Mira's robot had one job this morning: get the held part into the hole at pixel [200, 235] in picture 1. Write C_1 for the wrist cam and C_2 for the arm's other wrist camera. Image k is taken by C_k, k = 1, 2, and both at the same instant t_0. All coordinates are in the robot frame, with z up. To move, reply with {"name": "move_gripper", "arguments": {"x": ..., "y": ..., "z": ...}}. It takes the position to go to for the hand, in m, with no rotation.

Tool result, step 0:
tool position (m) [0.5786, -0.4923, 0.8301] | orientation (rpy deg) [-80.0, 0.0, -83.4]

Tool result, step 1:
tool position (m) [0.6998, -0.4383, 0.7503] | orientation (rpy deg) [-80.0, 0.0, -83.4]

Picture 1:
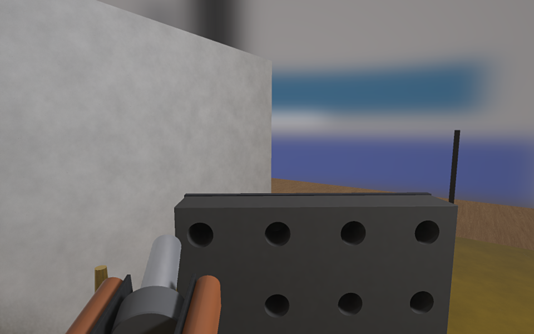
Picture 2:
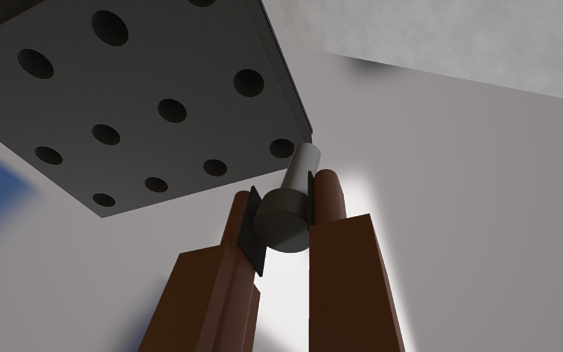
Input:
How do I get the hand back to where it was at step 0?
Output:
{"name": "move_gripper", "arguments": {"x": 0.5786, "y": -0.4923, "z": 0.8301}}
